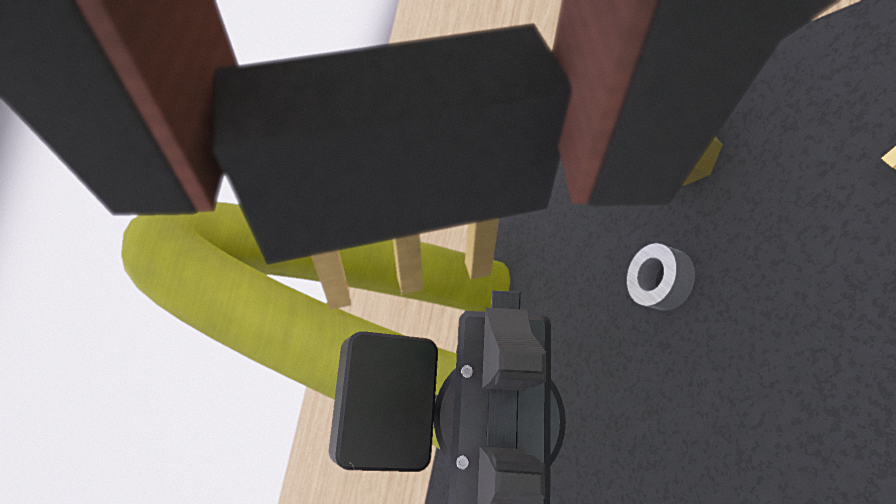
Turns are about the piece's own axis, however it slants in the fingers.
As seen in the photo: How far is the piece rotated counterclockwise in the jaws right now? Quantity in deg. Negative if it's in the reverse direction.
13
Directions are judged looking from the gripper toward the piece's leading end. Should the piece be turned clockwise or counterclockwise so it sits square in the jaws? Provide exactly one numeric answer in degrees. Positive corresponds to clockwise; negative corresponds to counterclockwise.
13
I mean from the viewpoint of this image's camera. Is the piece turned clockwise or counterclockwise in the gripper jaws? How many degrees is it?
counterclockwise, 13 degrees
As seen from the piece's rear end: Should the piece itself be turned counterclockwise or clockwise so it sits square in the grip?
clockwise
